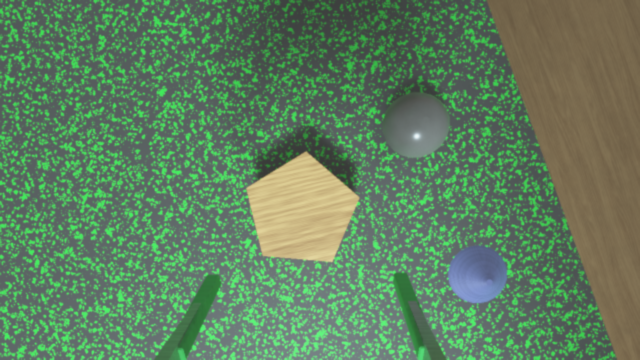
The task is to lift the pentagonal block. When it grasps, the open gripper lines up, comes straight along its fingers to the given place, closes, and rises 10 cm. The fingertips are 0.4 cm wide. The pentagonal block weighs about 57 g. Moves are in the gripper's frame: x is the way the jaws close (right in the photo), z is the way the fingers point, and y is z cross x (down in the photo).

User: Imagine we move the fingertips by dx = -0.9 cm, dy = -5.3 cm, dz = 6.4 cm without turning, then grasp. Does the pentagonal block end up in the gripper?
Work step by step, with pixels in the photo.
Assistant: Open fingertips: [228, 145] and [362, 143]
Their height above the table: 3.0 cm
Way in: clear.
Between the pads: nothing. They close 1.5 cm to the side of it.
Answer: No.

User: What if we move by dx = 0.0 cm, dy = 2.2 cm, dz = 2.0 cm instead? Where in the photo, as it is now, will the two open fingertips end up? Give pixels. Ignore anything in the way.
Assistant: [238, 285] and [382, 284]

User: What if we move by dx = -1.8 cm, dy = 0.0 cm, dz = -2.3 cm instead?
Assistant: [161, 316] and [363, 315]
